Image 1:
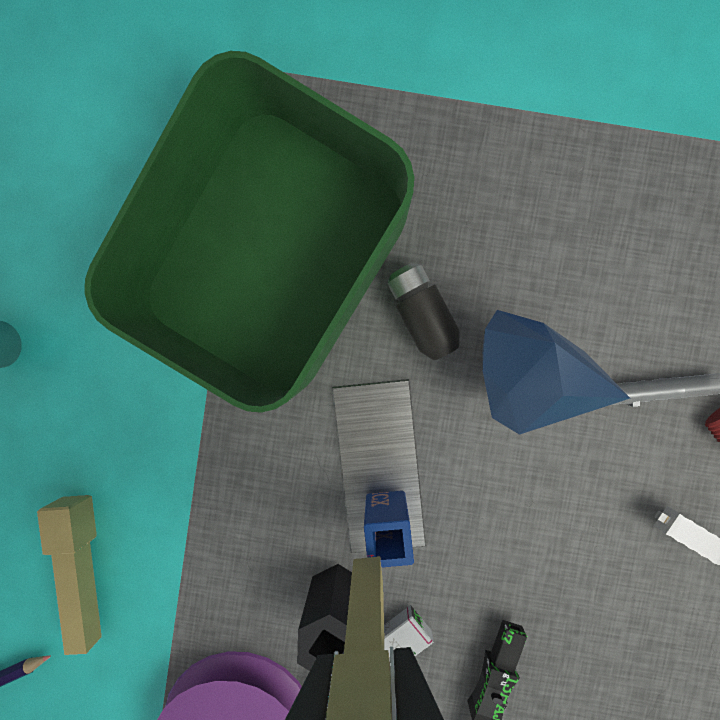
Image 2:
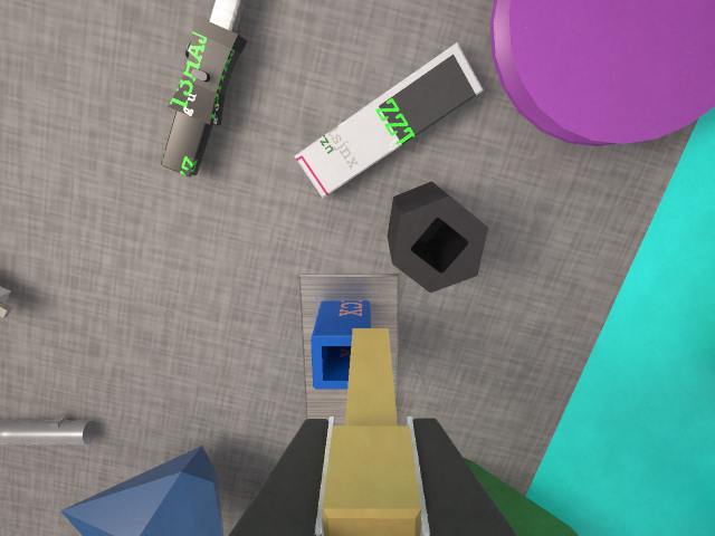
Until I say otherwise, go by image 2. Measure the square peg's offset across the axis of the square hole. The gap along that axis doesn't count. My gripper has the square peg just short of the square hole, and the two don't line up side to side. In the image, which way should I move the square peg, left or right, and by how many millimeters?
Left, 9.5 mm
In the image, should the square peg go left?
Yes
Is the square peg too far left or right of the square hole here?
right
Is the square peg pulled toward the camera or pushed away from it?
pulled
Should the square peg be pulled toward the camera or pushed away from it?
pushed
